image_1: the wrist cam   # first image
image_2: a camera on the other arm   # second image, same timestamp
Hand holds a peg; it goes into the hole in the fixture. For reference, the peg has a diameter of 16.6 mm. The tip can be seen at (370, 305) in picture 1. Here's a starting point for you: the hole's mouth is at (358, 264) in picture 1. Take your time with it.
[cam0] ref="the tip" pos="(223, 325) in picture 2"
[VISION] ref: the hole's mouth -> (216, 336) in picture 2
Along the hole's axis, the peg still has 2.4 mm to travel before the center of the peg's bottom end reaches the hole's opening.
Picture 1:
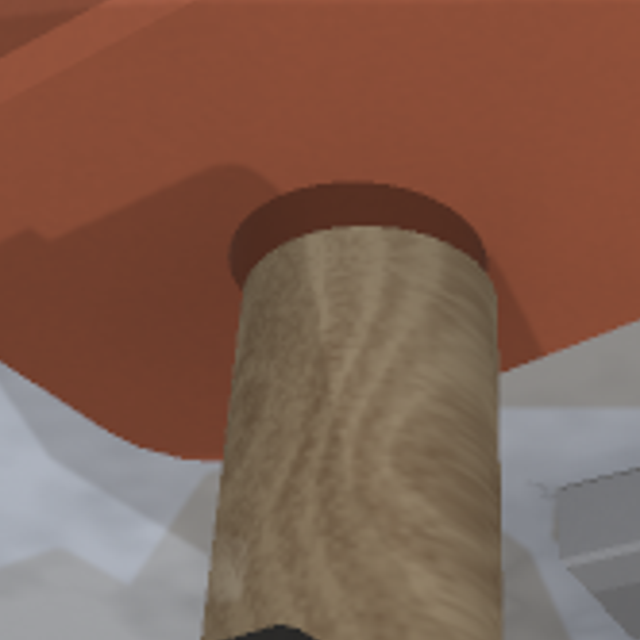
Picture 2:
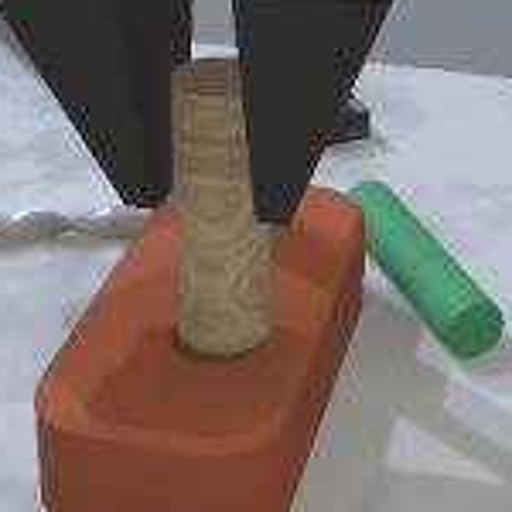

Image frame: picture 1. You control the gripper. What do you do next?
Shift the peg 0.9 mm left and 1.1 mm closer to the camera. Then slide it straight in.
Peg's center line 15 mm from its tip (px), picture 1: (358, 522)
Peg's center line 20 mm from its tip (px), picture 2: (222, 227)
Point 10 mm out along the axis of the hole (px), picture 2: (215, 287)
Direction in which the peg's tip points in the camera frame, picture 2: [-0.01, 0.94, 0.35]
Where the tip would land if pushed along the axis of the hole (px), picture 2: (223, 337)
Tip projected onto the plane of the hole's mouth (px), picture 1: (371, 274)

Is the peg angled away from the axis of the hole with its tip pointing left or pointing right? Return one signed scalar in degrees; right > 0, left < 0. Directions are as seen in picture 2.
0
